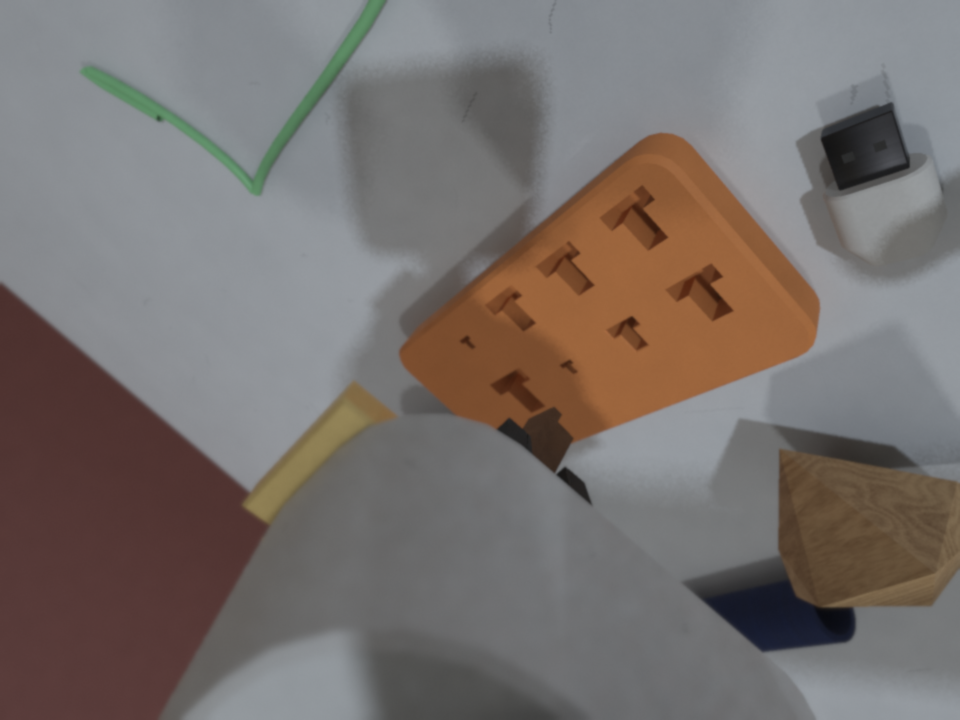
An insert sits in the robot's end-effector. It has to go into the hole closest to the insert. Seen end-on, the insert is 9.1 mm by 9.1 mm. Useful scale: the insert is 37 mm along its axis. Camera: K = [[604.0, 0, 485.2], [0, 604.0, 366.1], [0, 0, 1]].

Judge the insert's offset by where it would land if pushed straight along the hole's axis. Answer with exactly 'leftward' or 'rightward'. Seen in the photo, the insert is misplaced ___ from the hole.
leftward
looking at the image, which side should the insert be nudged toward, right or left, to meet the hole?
right
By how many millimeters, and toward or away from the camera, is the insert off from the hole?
3.4 mm toward the camera.
